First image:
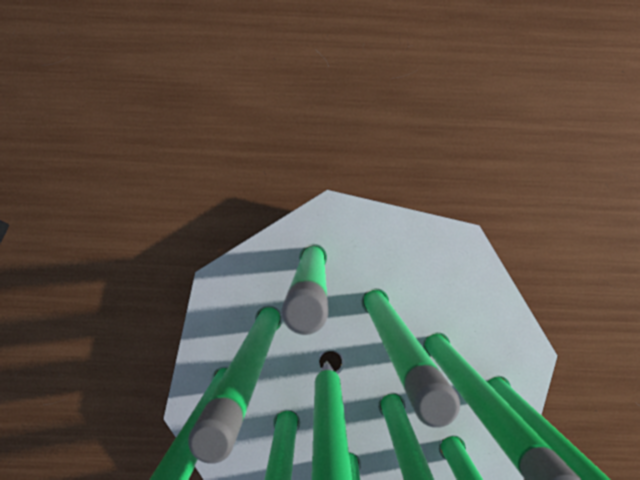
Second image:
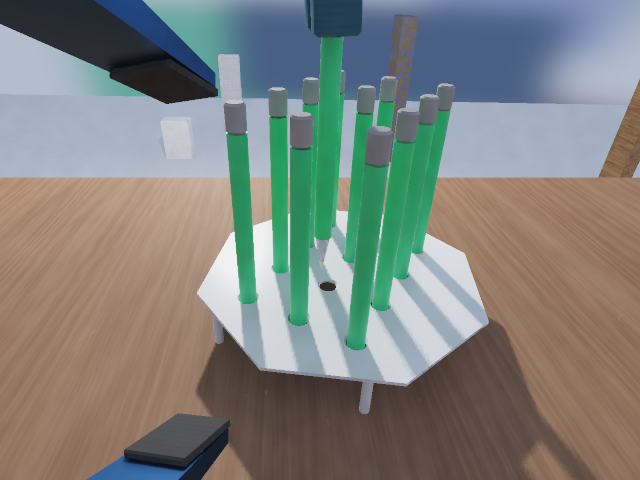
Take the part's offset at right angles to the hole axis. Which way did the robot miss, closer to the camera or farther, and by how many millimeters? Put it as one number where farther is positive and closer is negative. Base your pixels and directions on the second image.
-3 mm

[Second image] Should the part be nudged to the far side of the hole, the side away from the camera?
Yes

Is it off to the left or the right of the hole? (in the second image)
left
